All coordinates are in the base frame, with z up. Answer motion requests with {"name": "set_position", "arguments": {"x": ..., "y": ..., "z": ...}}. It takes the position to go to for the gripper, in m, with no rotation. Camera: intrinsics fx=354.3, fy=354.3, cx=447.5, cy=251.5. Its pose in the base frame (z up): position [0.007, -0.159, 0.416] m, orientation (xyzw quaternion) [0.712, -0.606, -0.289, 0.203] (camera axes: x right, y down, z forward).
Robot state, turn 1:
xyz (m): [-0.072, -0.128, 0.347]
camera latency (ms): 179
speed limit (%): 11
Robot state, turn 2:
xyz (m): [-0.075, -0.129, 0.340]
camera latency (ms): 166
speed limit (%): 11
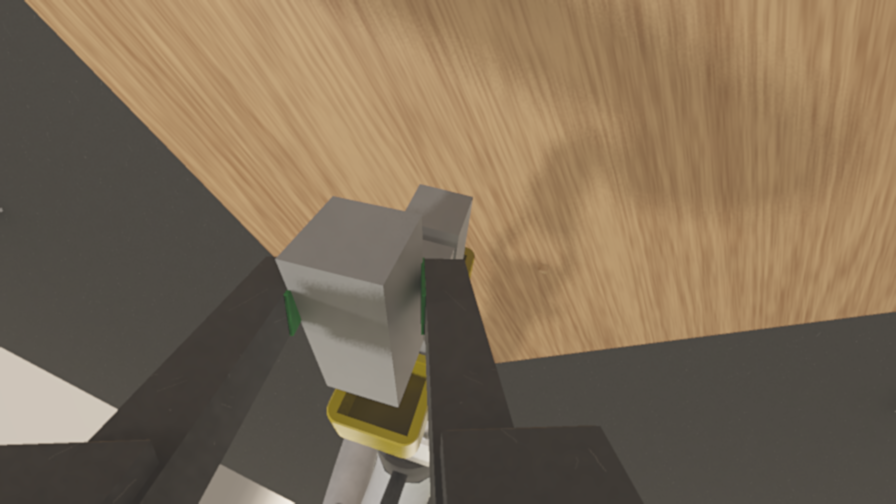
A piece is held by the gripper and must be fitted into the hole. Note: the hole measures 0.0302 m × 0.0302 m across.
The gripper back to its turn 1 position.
{"name": "set_position", "arguments": {"x": -0.072, "y": -0.128, "z": 0.347}}
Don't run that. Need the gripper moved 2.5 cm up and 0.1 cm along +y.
{"name": "set_position", "arguments": {"x": -0.075, "y": -0.128, "z": 0.365}}
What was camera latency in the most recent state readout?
166 ms
